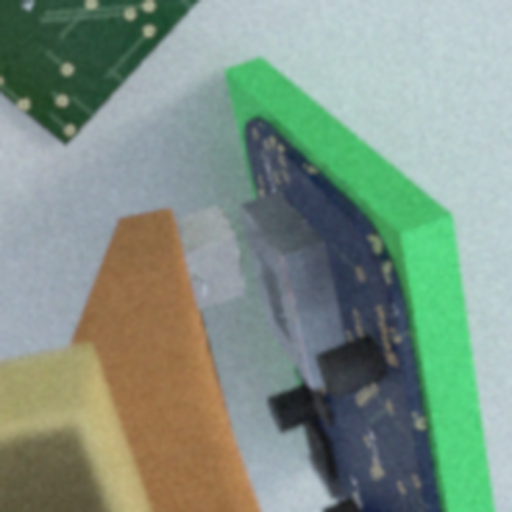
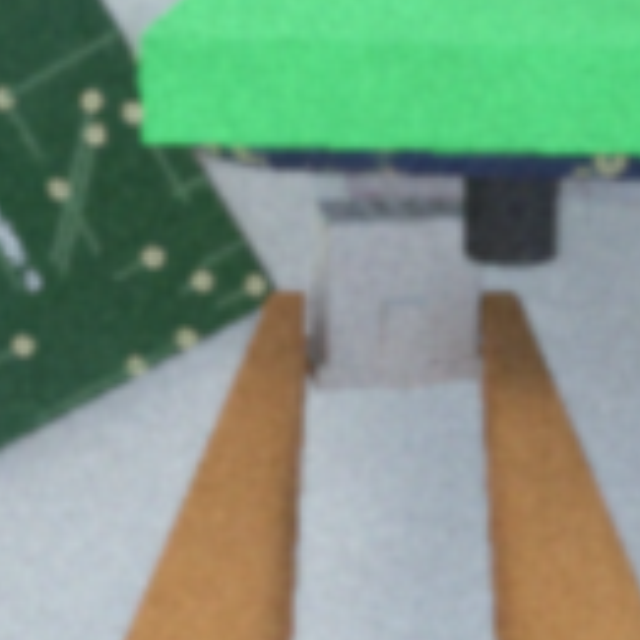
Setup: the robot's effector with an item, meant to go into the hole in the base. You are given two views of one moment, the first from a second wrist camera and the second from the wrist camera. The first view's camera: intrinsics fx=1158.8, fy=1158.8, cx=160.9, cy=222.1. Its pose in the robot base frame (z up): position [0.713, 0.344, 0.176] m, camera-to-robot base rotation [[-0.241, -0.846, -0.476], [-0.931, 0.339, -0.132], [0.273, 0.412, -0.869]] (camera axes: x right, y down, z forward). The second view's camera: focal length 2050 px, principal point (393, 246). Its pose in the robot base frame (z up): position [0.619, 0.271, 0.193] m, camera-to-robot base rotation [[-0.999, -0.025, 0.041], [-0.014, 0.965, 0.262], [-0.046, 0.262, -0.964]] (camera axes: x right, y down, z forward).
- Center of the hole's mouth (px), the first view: (274, 296)
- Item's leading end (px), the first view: (232, 249)
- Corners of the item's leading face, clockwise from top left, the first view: (219, 202), (236, 235), (246, 295), (229, 262)
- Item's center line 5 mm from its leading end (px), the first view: (201, 260)
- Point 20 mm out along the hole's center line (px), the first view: (149, 343)
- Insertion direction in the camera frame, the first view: [0.93, -0.34, 0.13]
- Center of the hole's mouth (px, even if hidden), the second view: (501, 173)
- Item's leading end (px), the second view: (395, 207)
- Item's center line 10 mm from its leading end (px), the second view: (393, 323)
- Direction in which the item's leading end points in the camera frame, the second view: [0.02, -0.96, -0.29]
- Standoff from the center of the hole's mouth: 3.7 mm
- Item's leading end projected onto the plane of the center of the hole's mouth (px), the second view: (396, 163)
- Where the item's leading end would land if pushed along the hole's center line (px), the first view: (255, 240)

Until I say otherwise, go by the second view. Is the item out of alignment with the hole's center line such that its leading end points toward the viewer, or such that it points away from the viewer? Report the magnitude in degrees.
Toward, 1 degree

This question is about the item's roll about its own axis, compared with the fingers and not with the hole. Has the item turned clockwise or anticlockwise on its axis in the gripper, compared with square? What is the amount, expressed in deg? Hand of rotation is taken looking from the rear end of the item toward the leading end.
Clockwise, 13 degrees

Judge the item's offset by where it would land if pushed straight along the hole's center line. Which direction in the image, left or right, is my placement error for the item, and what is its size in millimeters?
Left, 8.4 mm

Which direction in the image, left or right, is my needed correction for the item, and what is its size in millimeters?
Right, 8.4 mm

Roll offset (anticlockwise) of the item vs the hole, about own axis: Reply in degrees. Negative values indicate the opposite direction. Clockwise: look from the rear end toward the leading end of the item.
-16

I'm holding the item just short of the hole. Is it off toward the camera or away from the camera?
It's off away from the camera.

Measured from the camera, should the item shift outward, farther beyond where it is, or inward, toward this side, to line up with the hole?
Inward
